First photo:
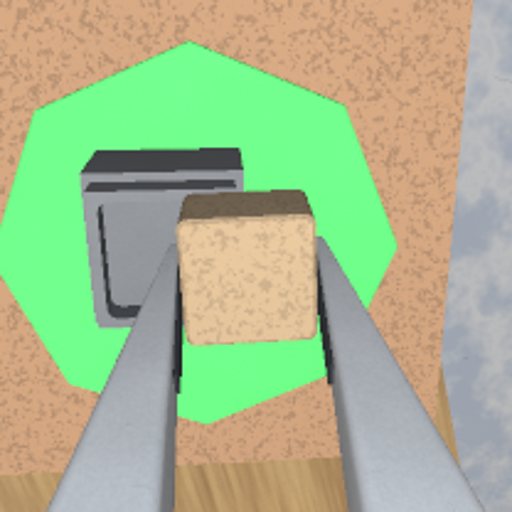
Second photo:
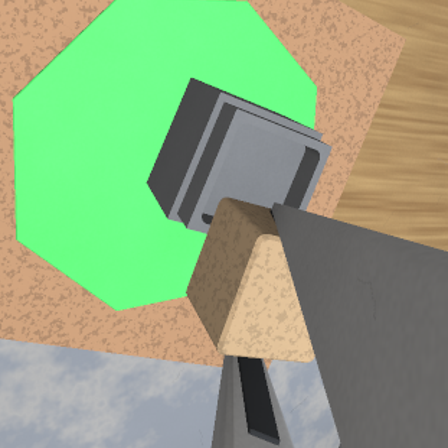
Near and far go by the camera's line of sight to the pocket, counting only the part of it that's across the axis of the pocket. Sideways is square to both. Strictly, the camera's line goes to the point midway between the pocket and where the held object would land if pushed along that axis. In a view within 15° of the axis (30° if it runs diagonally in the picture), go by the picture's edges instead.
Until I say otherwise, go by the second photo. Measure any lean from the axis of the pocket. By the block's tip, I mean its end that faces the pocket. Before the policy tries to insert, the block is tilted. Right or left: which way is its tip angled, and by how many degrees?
Left, 2 degrees
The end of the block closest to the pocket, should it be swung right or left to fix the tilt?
It should be swung right.
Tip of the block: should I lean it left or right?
Right.
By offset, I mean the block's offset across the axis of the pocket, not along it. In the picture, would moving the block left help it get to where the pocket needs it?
No
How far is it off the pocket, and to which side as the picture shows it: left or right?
16 mm to the left
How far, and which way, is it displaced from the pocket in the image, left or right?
16 mm left
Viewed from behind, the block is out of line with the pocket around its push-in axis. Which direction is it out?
Counterclockwise
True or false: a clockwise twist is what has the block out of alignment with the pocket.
False
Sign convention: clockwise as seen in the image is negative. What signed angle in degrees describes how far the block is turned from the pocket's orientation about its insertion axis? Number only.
2
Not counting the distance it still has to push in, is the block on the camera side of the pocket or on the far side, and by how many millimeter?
On the far side, 10 mm.
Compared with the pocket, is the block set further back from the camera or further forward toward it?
Further back
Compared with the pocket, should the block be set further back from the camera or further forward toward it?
Further forward
